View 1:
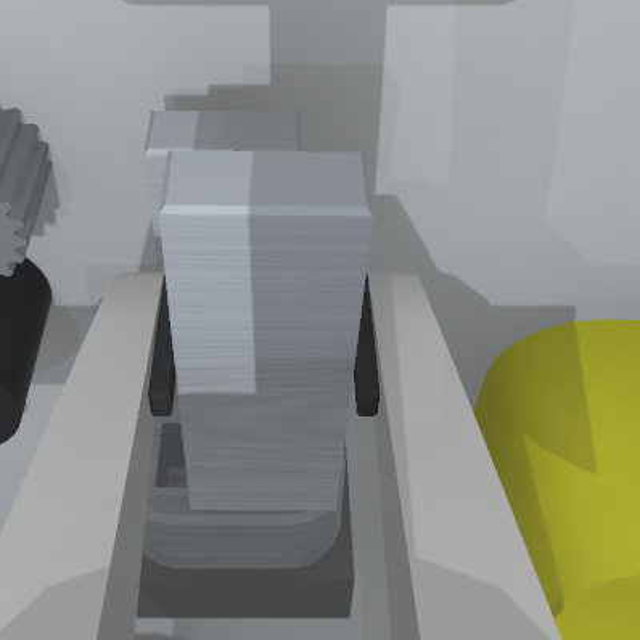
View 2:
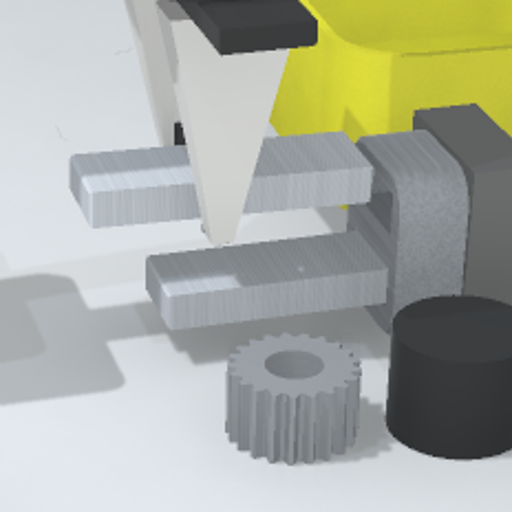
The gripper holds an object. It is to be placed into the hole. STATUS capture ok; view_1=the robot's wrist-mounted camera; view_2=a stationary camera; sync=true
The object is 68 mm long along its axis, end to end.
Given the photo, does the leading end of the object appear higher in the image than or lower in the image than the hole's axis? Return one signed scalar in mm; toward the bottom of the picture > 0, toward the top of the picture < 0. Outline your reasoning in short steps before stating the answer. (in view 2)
Tip at [358, 165], hole at [374, 194]
Gap along the axis ≈ 2.3 mm
Pushed straight in, it lands at [368, 164]
Its miss has a component of 30.6 px toward the top of the picture
Scale that way ≈ 4.26 px/mm
Offset = 30.6 / 4.26 = 7.2 mm
Answer: -7.2

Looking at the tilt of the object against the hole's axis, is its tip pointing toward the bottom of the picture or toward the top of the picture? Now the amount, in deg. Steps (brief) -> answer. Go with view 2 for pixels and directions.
Tip at [358, 165]
50 mm back along its center line: [153, 184]
If it were straight, that would be at [154, 189]
The difference has a component of 4.7 px toward the top of the picture
At about 4.34 px/mm, that's 4.7 / 4.34 = 1.1 mm
Its tail end leans asin(1.1 / 50) = 1° that way, so its tip points toward the bottom of the picture
Answer: down, 1°

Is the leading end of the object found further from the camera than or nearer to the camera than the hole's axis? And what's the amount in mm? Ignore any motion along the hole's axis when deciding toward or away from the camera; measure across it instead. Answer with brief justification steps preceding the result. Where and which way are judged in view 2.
View 2: tip at [358, 165], hole at [374, 194]
View 1: tip at [263, 481], hole at [230, 454]
Let g be the gap along the axis, d the offset away from view 2's camera, and s the offset downward in view 2
s ≈ -7.2 mm
In view 2 it looks 3.1 mm out along the axis: 0.94 g + 0.33 d = 3.1
In view 1 it looks 4.8 mm across the axis (right is positive): 0.94 d - 0.33 s = 4.8
Solving: g = 2.4 mm, d = 2.6 mm
Answer: further, 2.6 mm

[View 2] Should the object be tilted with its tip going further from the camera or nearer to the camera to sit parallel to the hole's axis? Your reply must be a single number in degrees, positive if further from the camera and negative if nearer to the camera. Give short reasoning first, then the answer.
If it were straight, the object would be seen about 71° from end-on
It's seen about 71° from end-on
Its tail end leans 71 - 71 = 0°
Answer: 0

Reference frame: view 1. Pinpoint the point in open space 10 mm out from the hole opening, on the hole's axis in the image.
[228, 420]

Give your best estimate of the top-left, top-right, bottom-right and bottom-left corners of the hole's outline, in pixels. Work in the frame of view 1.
[162, 423], [301, 423], [302, 487], [155, 487]

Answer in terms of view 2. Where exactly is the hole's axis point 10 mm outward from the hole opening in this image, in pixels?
[334, 199]

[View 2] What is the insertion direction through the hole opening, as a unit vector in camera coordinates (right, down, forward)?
[0.97, -0.14, 0.19]

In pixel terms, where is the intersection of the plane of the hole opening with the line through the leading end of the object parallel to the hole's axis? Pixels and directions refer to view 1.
[264, 488]

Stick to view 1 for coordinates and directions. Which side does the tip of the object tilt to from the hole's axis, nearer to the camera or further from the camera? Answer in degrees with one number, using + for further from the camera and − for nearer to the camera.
1
